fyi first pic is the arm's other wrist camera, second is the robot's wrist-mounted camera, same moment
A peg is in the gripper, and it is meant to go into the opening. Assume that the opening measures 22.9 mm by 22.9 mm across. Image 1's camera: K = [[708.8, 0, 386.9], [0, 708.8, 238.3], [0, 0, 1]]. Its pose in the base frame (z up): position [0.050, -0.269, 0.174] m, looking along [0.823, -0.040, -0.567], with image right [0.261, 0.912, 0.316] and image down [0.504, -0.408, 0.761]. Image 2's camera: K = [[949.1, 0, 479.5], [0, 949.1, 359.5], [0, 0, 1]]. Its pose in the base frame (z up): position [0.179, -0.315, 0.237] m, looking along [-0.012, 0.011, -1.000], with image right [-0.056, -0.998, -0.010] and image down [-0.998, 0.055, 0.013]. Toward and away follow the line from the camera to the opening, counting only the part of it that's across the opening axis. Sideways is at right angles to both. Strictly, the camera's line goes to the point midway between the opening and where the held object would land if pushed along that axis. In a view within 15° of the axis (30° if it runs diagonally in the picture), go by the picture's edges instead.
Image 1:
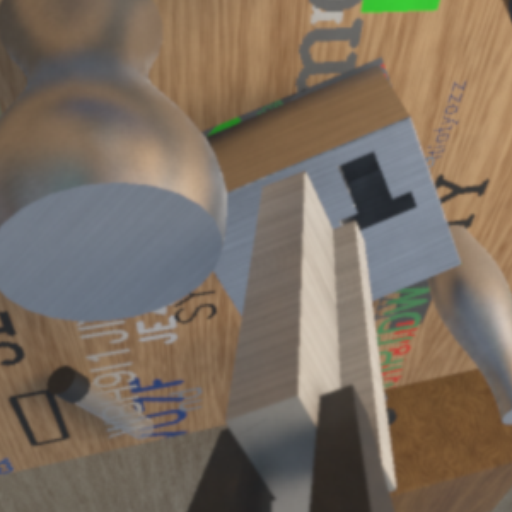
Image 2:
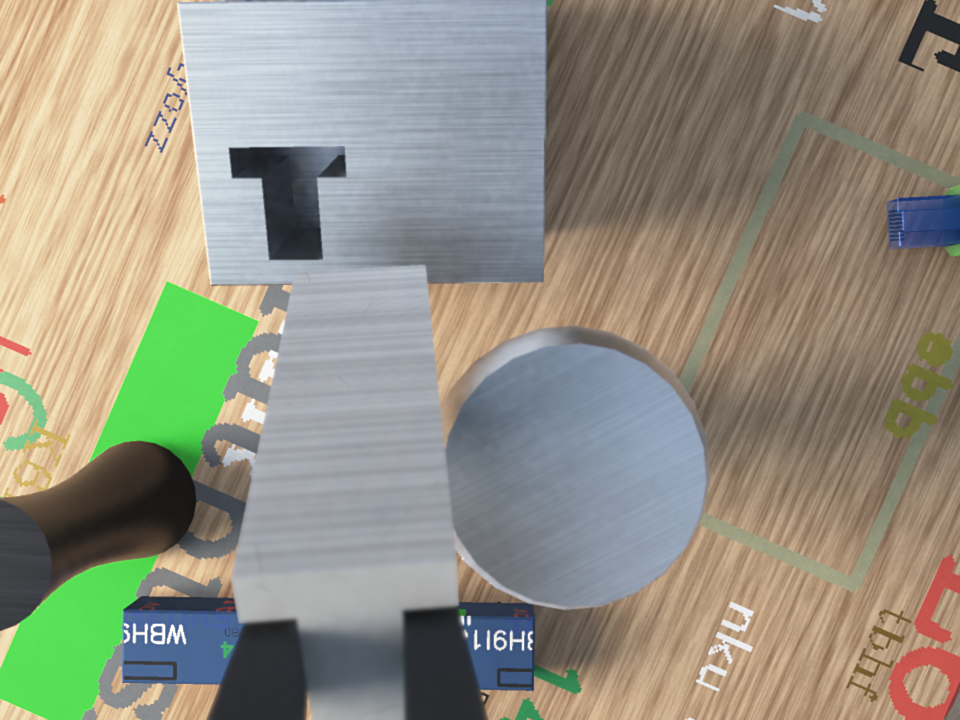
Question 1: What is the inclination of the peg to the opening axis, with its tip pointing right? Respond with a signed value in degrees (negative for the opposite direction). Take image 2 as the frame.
-9
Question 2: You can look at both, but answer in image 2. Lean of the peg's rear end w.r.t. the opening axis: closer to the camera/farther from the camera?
Farther
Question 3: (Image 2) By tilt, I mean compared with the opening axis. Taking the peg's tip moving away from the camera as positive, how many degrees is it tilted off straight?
-3°
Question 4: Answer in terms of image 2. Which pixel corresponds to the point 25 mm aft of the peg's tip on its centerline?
(363, 396)
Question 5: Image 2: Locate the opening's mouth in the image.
(291, 204)
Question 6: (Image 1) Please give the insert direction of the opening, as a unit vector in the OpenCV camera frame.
[-0.22, -0.53, 0.82]
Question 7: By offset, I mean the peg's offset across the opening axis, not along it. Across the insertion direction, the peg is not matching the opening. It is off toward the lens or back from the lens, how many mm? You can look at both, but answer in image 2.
Back from the lens, 4.4 mm.
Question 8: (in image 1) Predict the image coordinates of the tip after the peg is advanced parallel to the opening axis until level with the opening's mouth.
(290, 167)
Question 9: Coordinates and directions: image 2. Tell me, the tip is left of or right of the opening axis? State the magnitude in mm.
23.6 mm right
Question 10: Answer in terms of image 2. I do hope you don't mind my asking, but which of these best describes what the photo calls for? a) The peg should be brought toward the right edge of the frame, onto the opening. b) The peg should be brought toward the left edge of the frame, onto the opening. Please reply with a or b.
b
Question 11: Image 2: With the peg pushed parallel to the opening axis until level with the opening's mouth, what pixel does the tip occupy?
(381, 283)
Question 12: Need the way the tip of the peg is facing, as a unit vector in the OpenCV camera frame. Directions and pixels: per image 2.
[-0.09, -0.47, 0.88]
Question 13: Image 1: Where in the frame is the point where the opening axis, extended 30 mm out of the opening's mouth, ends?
(392, 248)
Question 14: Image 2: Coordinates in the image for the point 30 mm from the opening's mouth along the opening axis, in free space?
(257, 240)
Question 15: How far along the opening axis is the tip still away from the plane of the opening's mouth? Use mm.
27.5 mm
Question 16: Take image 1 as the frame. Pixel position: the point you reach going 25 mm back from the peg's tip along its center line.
(301, 271)
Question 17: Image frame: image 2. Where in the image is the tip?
(365, 326)
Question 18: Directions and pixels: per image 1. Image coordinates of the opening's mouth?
(369, 191)
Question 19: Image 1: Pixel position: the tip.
(303, 218)
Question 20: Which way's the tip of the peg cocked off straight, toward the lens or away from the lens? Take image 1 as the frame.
Away
